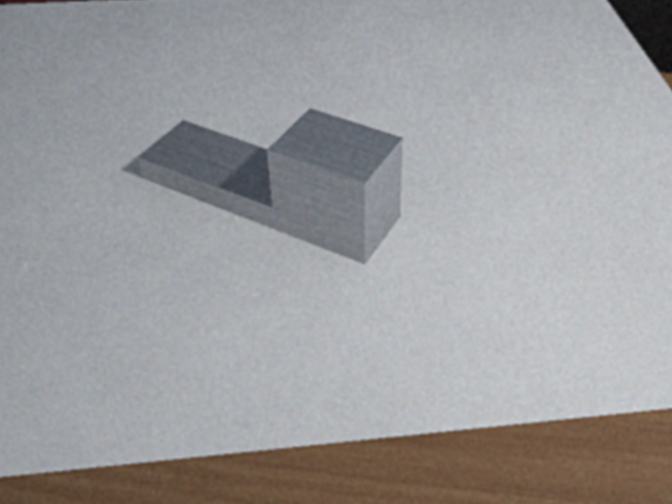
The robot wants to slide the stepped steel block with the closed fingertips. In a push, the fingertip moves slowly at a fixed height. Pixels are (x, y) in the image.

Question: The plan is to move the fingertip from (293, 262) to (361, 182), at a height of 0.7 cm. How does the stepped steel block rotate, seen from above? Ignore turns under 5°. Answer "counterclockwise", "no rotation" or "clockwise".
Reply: counterclockwise
